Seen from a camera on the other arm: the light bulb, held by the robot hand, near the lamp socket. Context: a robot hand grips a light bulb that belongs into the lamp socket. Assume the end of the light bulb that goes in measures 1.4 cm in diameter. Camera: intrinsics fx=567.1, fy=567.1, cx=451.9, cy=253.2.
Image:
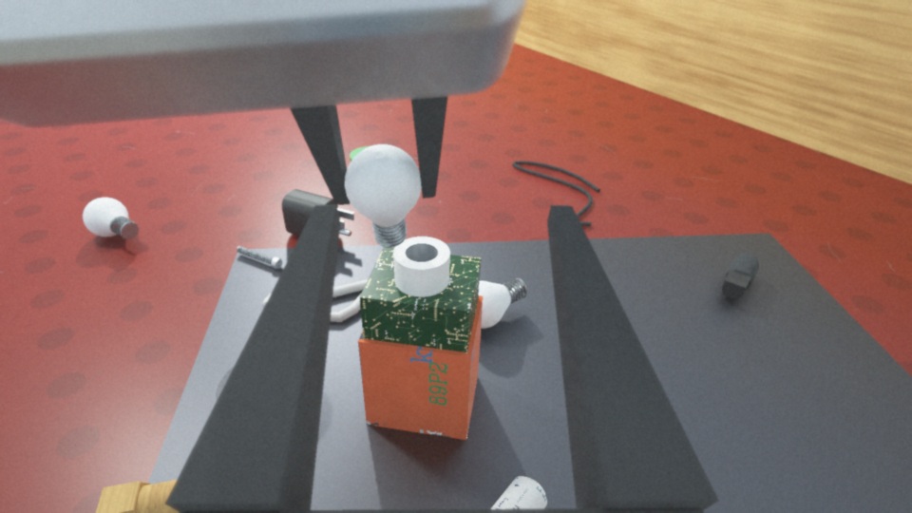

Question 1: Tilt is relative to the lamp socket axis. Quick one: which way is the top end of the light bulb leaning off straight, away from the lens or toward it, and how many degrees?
Toward the lens, 16°
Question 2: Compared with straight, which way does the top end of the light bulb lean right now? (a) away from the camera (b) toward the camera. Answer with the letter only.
b
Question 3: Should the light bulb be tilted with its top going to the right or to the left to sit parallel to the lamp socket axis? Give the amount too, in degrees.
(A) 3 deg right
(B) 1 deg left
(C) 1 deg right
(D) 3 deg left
A
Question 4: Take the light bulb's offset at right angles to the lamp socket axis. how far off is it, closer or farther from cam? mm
closer, 1 mm
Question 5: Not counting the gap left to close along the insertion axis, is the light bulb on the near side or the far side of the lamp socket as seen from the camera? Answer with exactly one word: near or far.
near
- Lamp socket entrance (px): [421, 252]
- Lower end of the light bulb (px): [390, 236]
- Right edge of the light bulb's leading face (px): [406, 235]
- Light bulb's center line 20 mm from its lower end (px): [386, 203]
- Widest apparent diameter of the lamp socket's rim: 34 px
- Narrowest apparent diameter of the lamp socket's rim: 19 px
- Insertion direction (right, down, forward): [-0.02, 0.82, 0.58]
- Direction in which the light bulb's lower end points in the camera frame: [0.00, 0.62, 0.78]
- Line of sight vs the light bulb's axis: 41 deg
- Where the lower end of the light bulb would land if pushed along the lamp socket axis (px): [391, 255]
